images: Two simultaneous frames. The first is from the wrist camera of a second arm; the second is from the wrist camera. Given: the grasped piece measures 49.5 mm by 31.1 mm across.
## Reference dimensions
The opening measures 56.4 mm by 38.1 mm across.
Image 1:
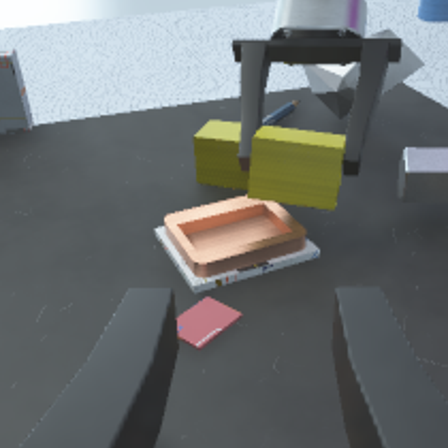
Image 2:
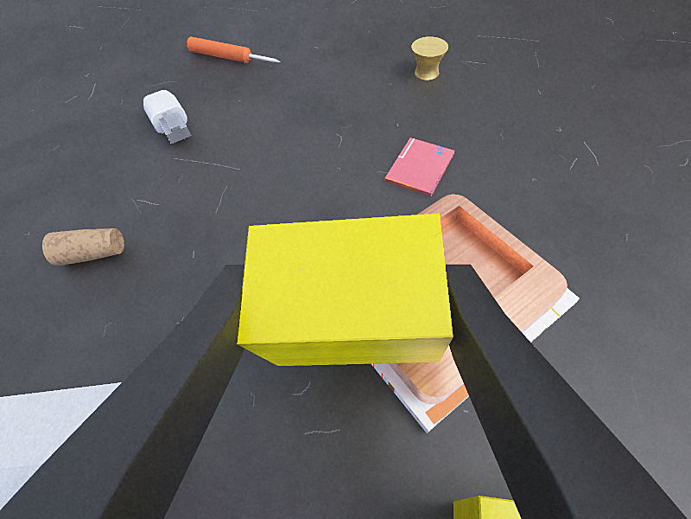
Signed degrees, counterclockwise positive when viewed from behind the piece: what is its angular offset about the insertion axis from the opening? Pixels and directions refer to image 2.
-37
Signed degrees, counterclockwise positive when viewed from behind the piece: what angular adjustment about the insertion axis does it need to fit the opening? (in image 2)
+37
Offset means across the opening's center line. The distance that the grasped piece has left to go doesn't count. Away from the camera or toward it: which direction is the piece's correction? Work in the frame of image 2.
Away from the camera.
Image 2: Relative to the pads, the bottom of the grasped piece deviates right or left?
Right
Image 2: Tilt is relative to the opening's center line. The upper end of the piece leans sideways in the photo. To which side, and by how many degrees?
Left, 2°
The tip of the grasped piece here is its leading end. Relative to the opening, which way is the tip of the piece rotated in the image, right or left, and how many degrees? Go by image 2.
Right, 2 degrees
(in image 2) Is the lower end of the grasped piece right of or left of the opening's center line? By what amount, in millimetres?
Left, 27 mm
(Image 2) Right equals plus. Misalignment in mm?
-27 mm
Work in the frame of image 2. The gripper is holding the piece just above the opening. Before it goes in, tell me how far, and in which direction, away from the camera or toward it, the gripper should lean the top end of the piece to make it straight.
11 degrees, away from the camera
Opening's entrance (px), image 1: (234, 227)
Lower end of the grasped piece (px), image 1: (294, 196)
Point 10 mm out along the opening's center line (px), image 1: (233, 212)
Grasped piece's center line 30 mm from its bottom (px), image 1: (300, 145)
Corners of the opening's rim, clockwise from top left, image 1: (176, 224), (263, 202), (292, 231), (200, 256)
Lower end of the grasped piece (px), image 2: (356, 314)
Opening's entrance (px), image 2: (441, 272)
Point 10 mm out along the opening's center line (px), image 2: (446, 257)
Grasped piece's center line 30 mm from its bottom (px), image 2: (344, 283)
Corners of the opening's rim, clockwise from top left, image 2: (350, 278), (459, 205), (534, 266), (420, 356)
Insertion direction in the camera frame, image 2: [0.05, 0.55, 0.84]
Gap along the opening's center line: 11 mm
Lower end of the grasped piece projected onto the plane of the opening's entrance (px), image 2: (357, 329)
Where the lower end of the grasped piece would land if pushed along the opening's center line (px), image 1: (294, 213)
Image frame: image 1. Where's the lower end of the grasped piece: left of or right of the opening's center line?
Right
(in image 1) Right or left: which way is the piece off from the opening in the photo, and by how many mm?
Right, 35 mm
